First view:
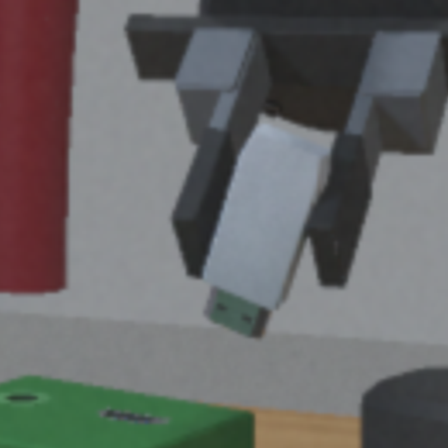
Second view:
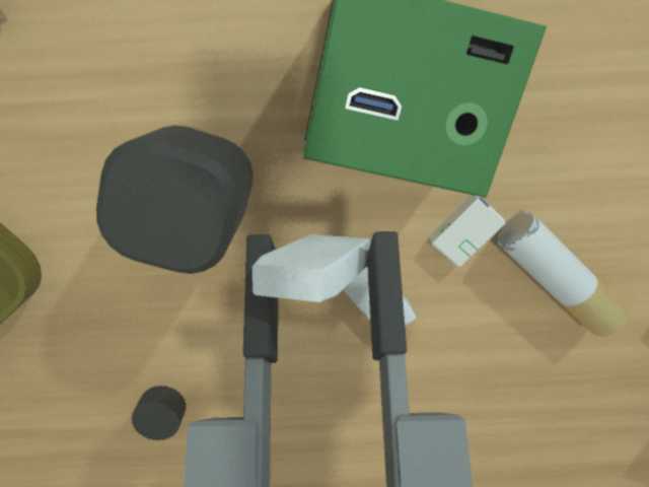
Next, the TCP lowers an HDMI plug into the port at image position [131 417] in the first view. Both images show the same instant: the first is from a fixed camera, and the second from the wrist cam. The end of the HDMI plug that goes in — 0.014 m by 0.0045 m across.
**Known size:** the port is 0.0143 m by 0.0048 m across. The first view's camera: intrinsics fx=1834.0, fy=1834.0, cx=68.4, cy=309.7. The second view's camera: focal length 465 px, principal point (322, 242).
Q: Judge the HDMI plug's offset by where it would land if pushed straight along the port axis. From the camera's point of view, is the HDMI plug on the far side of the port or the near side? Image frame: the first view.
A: The far side
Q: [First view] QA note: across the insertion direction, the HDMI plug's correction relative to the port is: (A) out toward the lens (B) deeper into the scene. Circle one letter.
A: A
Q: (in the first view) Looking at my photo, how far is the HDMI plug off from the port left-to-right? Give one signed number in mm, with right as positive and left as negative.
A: +20.9 mm
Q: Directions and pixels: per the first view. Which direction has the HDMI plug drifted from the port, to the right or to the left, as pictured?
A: It has drifted to the right.
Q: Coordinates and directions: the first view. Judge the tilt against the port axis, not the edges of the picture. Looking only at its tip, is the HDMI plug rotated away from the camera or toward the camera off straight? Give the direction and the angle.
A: Away from the camera, 16°
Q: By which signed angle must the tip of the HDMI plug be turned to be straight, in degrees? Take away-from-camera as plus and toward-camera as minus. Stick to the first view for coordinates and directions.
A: -16°
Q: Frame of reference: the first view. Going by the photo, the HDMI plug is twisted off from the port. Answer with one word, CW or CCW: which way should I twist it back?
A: CW
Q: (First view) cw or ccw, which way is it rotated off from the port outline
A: ccw
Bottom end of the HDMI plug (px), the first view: (232, 326)
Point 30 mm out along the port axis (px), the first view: (132, 271)
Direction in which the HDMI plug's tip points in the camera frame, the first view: [-0.24, 0.86, 0.45]
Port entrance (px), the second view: (374, 103)
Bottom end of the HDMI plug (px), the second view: (347, 244)
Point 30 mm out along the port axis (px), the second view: (389, 112)
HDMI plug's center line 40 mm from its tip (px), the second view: (296, 276)
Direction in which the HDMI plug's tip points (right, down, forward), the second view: [0.32, -0.17, 0.93]
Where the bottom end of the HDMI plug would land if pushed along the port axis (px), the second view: (345, 230)
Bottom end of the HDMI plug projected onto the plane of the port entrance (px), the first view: (231, 382)
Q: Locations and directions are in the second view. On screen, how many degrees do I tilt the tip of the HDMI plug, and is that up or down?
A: 10°, up
